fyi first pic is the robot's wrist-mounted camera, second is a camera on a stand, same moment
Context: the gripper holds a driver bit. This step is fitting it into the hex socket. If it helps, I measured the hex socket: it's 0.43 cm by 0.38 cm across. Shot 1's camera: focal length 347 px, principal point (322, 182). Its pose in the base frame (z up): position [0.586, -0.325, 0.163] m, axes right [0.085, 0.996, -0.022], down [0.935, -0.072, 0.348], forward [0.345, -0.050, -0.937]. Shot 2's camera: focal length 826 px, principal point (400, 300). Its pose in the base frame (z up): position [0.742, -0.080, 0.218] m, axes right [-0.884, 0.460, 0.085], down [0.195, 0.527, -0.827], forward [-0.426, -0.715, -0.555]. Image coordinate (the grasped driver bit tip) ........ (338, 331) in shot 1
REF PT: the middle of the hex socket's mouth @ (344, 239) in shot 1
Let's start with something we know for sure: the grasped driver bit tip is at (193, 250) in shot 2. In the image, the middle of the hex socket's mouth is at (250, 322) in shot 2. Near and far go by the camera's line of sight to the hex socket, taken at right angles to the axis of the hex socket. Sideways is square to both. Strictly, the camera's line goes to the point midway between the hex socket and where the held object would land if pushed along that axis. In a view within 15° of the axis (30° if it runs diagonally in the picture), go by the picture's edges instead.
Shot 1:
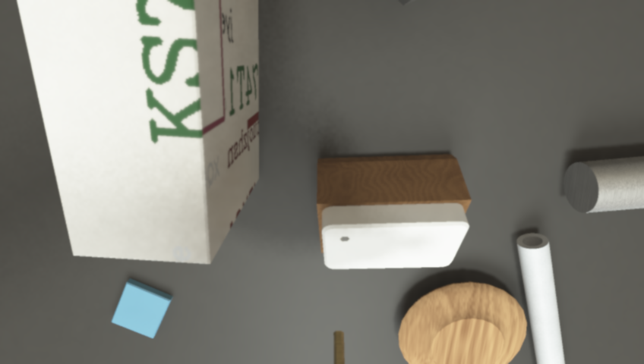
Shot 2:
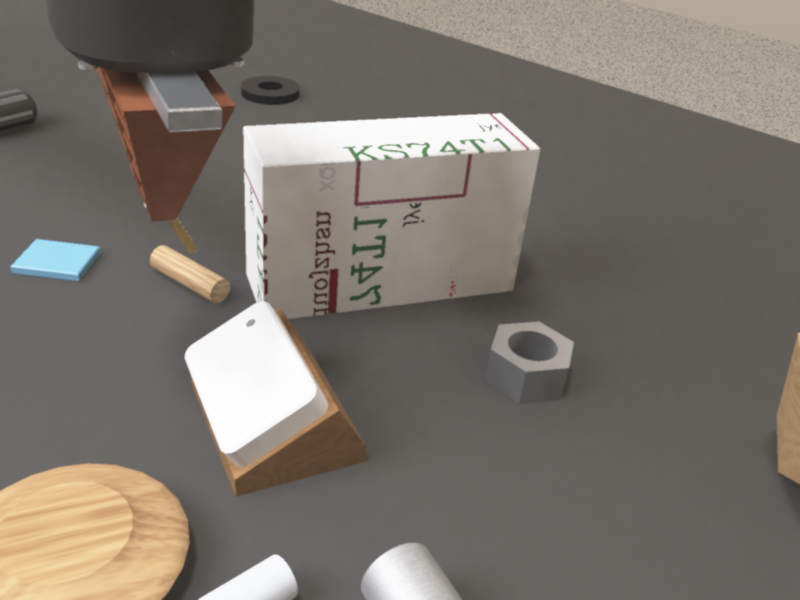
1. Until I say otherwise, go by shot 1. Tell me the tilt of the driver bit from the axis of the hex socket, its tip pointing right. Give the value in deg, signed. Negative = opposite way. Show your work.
Tip at (338, 331)
10 mm back along its center line: (339, 362)
If it were straight, that would be at (339, 362)
The difference has a component of 0.5 px left
At about 2.96 px/mm, that's 0.5 / 2.96 = 0.2 mm
Its tail end leans asin(0.2 / 10) = 1° that way, so its tip points right
So: +1

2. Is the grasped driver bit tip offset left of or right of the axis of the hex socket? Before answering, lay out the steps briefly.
Tip at (338, 331), hex socket at (344, 239)
Gap along the axis ≈ 37.9 mm
Pushed straight in, it lands at (335, 240)
Its miss has a component of 8.9 px left
Scale that way ≈ 2.34 px/mm
Offset = 8.9 / 2.34 = 3.8 mm
So: left

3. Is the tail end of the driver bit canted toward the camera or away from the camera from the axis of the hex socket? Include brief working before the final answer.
If it were straight, the driver bit would be seen about 73° from end-on
It's seen about 69° from end-on
Its tail end leans 73 - 69 = 4° toward the camera, so its tip points away from the camera
So: toward
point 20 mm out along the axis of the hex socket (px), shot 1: (347, 283)
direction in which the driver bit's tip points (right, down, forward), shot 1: [0.02, -0.72, 0.69]
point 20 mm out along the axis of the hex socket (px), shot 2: (223, 288)
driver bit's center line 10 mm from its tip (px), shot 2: (179, 229)
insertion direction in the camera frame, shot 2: [0.36, 0.64, 0.68]
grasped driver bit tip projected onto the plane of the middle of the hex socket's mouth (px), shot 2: (246, 318)
